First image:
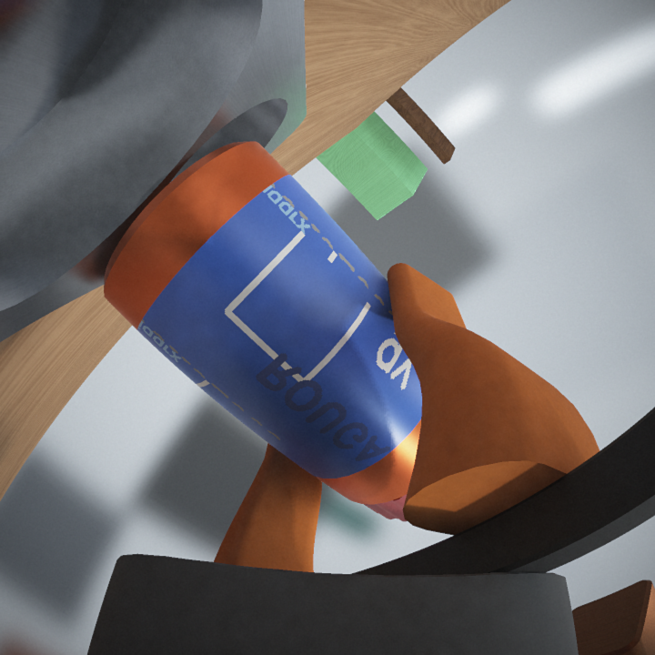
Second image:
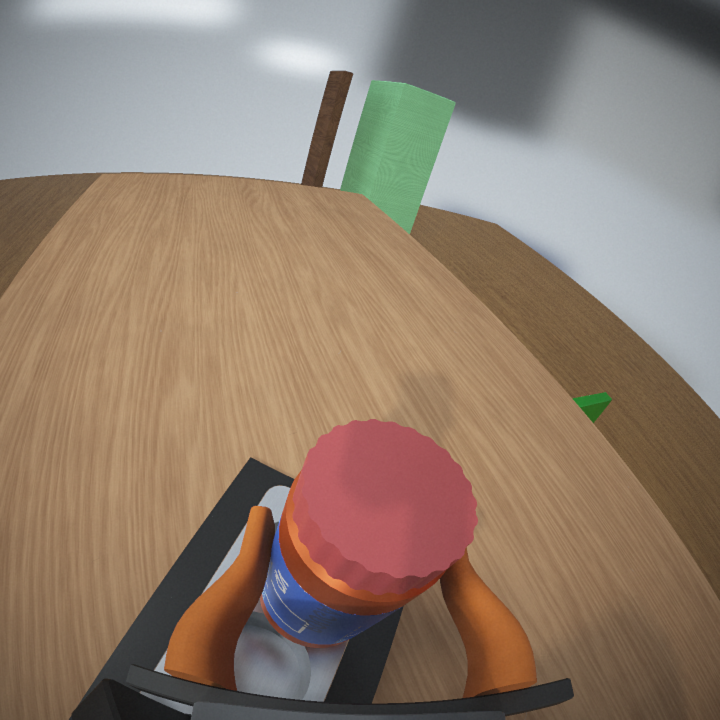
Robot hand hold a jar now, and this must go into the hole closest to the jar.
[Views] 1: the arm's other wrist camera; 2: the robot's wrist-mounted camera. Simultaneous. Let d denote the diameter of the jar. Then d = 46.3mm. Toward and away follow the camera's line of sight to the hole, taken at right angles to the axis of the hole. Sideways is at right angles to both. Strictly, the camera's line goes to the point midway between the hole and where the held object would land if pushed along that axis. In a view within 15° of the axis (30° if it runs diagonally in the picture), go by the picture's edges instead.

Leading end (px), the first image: (176, 215)
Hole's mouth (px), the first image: (217, 173)
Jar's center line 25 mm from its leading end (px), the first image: (256, 294)
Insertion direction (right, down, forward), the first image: [-0.70, -0.66, -0.29]
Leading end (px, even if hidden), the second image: (314, 596)
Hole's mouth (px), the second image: (300, 566)
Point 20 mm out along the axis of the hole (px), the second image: (307, 548)
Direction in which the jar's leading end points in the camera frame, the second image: [-0.30, 0.76, 0.58]
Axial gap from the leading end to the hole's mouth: 1.8 mm
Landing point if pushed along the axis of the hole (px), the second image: (314, 597)
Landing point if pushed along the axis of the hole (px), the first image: (171, 209)
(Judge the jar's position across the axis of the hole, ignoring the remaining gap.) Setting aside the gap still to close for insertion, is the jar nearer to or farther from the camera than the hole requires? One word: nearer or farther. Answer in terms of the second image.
nearer
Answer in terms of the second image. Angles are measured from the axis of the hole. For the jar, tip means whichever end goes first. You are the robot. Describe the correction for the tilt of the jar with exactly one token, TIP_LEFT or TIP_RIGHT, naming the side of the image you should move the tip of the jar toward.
TIP_RIGHT
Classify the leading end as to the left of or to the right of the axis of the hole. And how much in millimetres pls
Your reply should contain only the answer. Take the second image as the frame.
Right, 11.5 mm
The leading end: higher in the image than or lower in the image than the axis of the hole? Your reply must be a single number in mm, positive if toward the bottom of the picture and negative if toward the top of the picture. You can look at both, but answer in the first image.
13.1
